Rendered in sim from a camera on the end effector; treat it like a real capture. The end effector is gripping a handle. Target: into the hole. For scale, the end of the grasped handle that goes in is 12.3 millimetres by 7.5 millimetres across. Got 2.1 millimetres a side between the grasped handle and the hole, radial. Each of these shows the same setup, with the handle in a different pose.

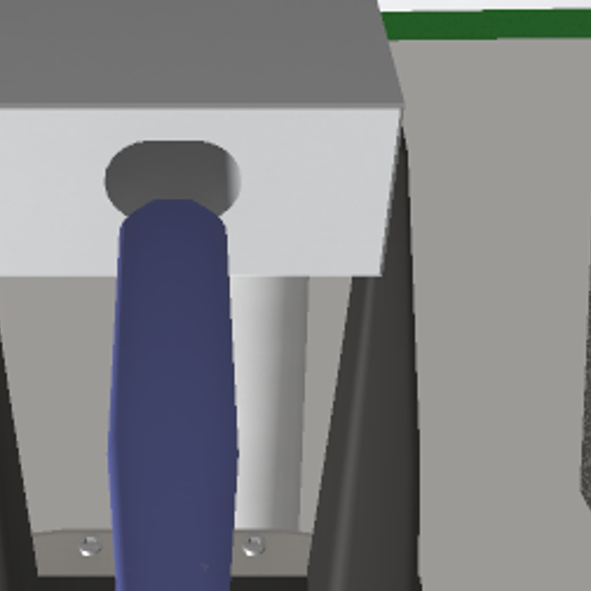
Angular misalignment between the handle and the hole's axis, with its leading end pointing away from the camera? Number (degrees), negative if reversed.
0

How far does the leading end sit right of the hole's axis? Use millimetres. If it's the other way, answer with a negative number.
0.0

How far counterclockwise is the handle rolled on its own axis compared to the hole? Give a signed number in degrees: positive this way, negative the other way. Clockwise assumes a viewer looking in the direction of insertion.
0
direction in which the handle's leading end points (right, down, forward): [0.00, -0.65, 0.76]

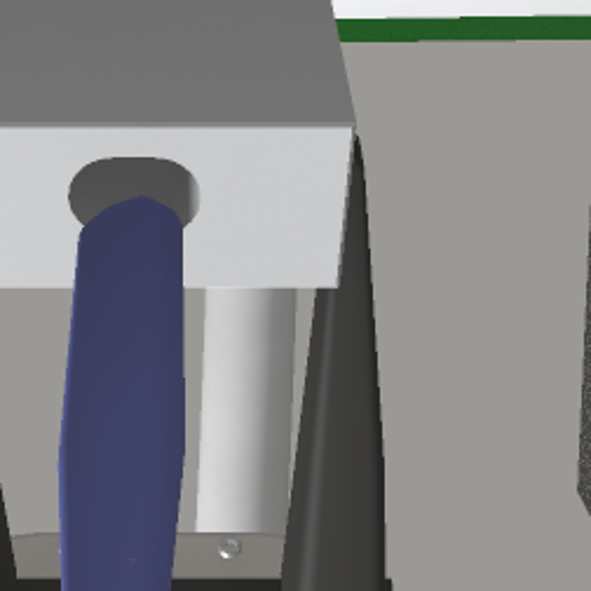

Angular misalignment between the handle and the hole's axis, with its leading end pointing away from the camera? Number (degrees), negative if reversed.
0

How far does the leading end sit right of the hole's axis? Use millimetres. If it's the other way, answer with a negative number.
-0.3

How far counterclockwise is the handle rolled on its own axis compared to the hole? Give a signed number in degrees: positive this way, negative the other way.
22
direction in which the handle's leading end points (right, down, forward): [0.00, -0.65, 0.76]

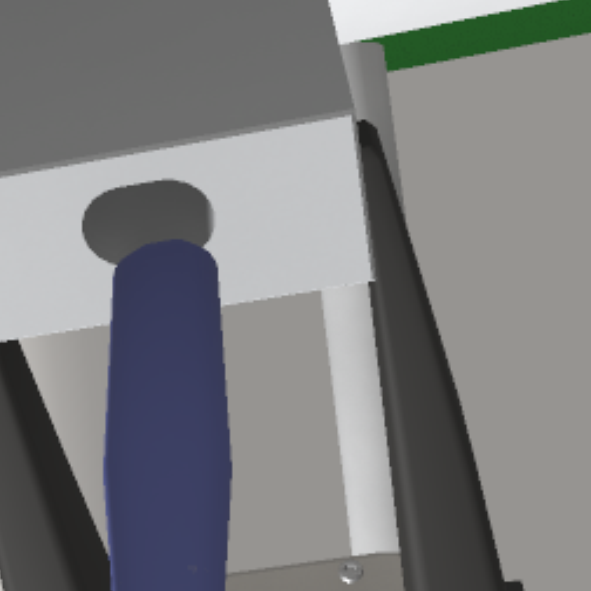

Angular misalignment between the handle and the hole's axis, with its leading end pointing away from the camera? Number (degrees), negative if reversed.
3

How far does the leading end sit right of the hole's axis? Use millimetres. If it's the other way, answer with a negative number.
2.1

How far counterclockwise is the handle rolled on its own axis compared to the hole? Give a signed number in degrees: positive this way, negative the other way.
0
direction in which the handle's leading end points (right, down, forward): [-0.01, -0.58, 0.81]

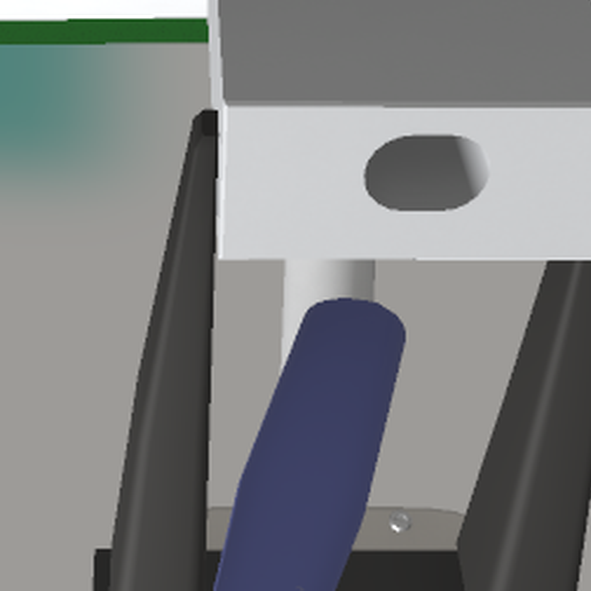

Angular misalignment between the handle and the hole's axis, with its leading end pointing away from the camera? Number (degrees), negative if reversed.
15

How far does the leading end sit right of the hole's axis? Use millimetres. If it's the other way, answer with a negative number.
-12.0

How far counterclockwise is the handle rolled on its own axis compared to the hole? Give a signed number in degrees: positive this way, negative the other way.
0
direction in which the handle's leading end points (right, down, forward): [0.26, -0.47, 0.84]

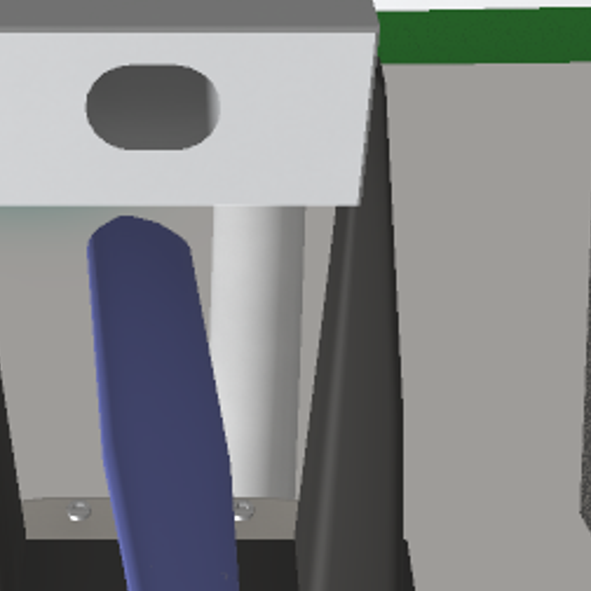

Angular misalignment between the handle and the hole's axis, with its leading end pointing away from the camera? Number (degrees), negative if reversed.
1

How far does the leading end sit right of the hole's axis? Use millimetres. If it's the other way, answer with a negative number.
-1.5

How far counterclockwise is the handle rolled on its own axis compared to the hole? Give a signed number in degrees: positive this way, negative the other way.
-19
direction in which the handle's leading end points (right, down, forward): [-0.09, -0.62, 0.78]
